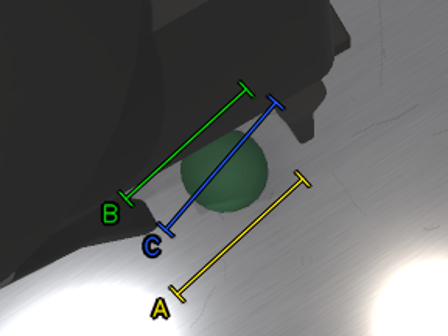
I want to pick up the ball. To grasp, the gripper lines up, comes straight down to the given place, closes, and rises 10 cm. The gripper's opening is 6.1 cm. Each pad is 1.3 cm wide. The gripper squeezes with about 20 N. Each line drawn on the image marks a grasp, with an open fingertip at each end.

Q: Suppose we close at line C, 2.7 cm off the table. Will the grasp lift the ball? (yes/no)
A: no
